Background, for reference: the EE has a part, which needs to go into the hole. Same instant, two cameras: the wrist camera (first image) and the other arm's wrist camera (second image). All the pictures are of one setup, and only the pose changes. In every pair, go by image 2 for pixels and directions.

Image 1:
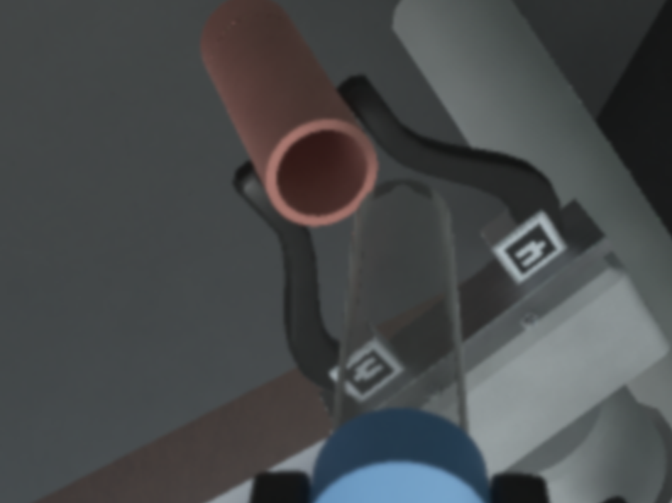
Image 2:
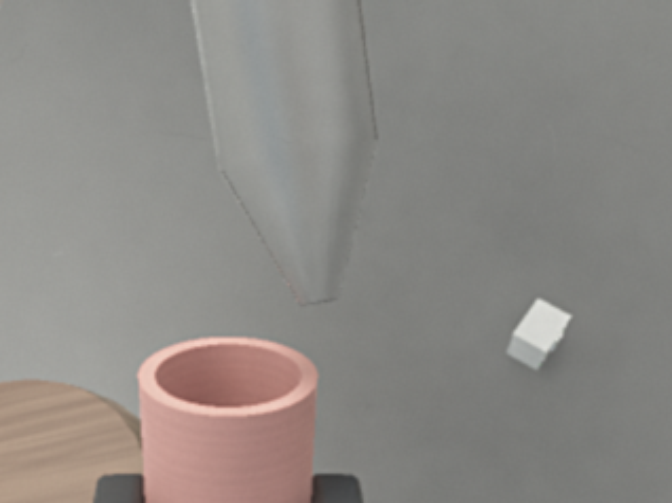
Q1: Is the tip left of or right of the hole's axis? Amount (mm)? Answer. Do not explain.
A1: Right, 12.3 mm

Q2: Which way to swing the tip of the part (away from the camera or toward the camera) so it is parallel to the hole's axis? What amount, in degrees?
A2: Away, 19°
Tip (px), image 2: (319, 302)
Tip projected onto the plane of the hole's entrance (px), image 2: (314, 399)

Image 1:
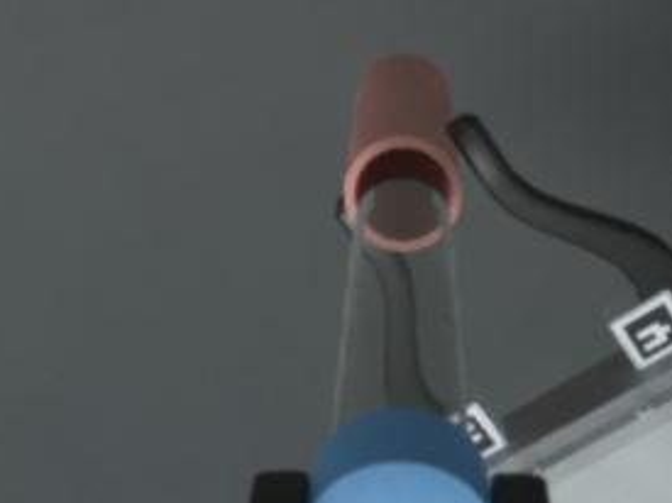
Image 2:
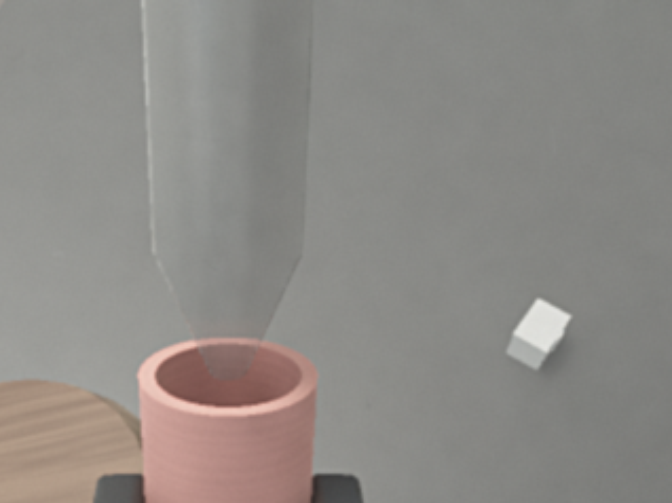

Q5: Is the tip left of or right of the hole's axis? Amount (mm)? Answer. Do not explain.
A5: 0.0 mm

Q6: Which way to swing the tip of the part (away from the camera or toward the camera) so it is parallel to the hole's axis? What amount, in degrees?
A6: 0°
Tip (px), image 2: (228, 372)
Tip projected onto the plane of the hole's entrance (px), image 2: (228, 373)
